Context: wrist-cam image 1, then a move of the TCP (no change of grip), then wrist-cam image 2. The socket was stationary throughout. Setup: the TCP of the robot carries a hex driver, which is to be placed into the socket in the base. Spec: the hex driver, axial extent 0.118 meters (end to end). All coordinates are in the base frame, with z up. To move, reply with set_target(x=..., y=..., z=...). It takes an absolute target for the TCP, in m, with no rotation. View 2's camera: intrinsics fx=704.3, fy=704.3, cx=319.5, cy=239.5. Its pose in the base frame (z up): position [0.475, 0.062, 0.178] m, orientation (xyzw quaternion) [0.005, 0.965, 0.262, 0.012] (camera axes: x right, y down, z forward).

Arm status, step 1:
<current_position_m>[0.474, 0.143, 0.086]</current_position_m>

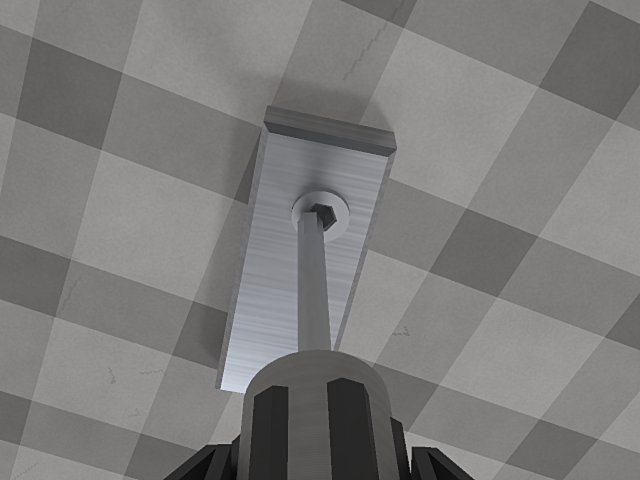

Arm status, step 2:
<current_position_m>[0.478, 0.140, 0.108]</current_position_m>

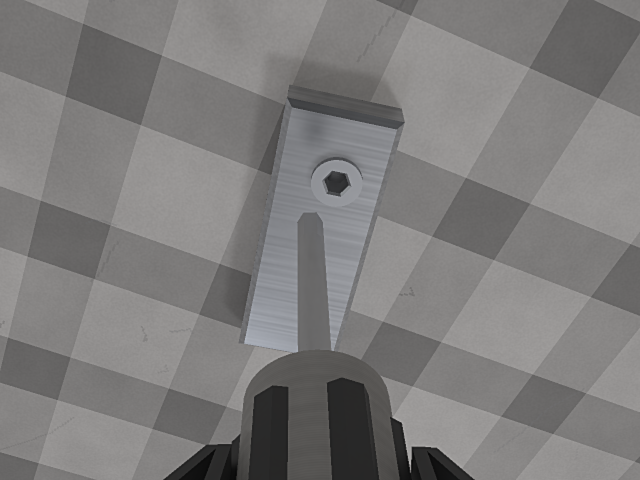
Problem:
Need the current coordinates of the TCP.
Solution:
[0.478, 0.140, 0.108]
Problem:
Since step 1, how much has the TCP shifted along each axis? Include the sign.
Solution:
[0.004, -0.003, 0.022]
